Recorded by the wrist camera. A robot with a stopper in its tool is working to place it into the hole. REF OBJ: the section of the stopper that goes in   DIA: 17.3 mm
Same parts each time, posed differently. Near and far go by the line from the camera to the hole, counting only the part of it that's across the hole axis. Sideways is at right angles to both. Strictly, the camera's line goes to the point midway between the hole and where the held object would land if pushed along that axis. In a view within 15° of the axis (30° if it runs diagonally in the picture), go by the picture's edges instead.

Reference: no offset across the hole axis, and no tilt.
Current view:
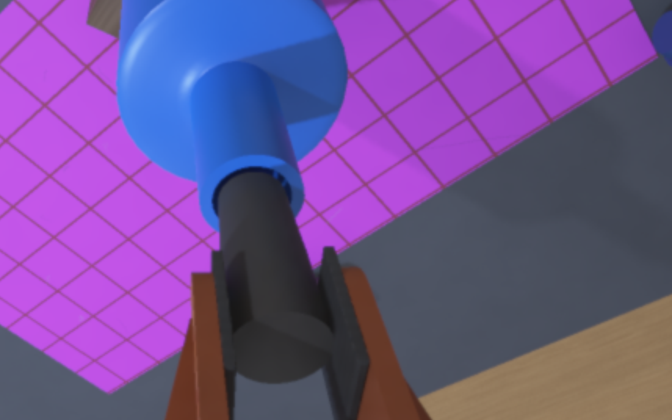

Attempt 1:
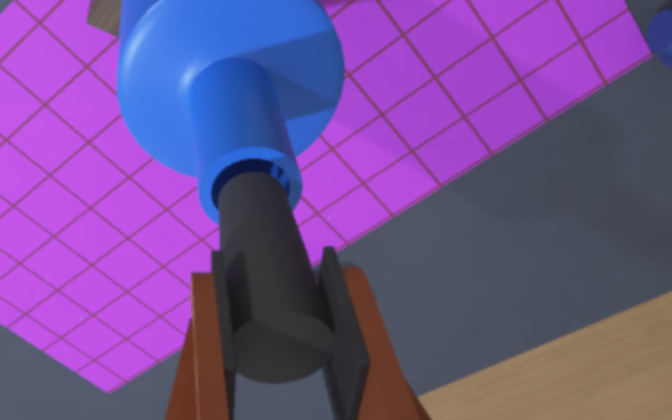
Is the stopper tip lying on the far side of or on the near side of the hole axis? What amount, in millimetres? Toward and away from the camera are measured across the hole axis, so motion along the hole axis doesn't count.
0.0 mm
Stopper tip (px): [251, 199]

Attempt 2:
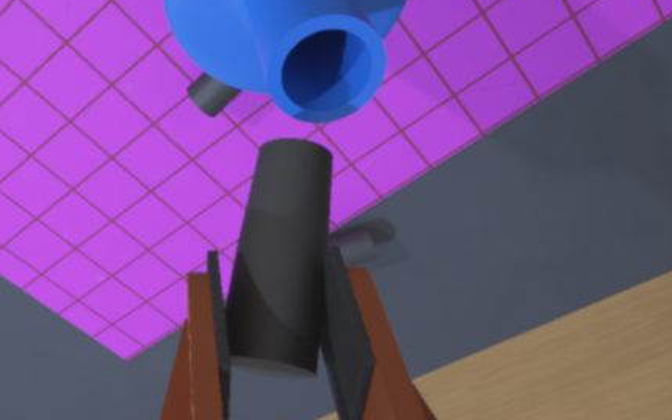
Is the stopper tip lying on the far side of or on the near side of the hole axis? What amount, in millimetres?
Far side, 11.1 mm
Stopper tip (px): [295, 154]

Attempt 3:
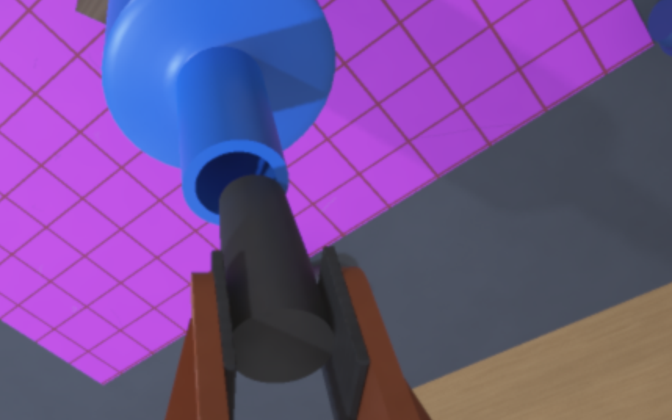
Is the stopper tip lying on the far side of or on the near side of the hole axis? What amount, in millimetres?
Far side, 5.2 mm
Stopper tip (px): [252, 202]

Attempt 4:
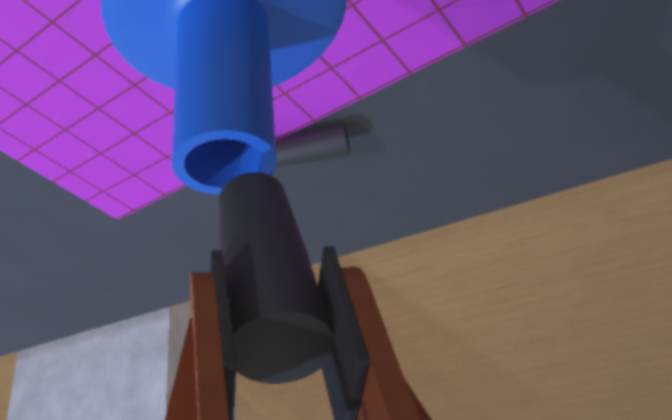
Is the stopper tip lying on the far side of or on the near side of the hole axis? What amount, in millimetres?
Far side, 3.6 mm
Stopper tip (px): [251, 199]

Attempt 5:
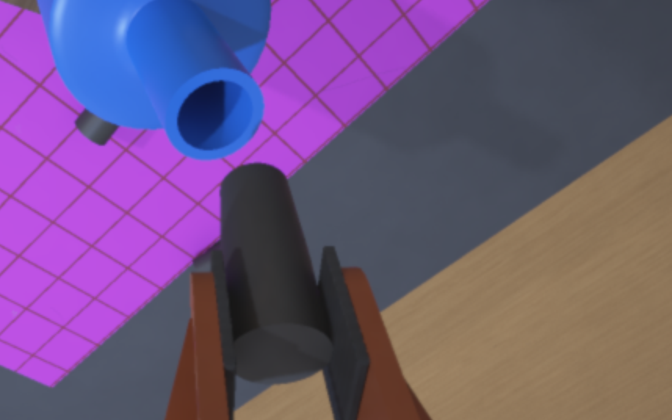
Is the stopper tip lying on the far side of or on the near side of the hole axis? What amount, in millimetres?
Far side, 10.4 mm
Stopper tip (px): [253, 188]

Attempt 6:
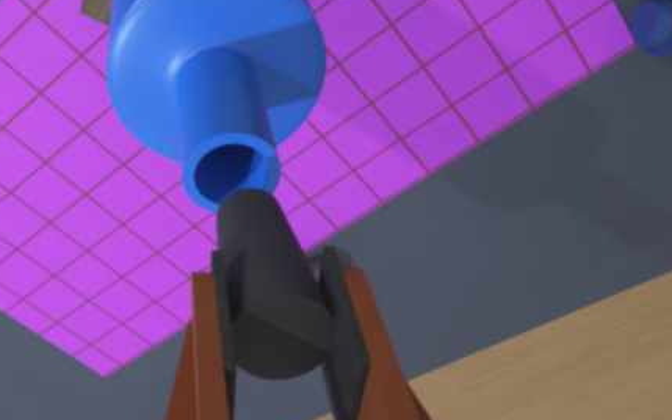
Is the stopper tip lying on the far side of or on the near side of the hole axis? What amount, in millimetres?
Far side, 3.5 mm
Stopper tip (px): [248, 217]

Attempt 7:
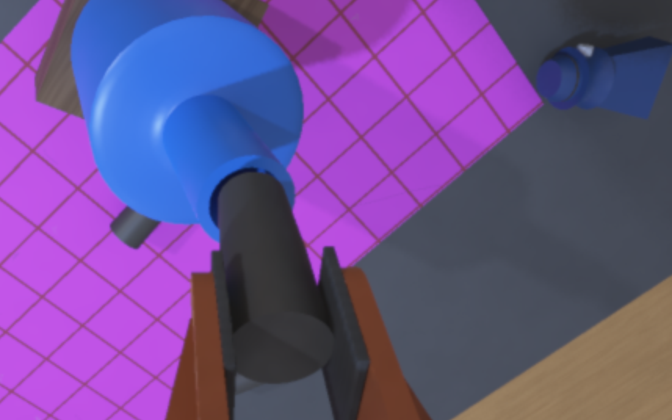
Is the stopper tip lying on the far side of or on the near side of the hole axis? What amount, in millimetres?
Near side, 2.8 mm
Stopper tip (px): [251, 199]
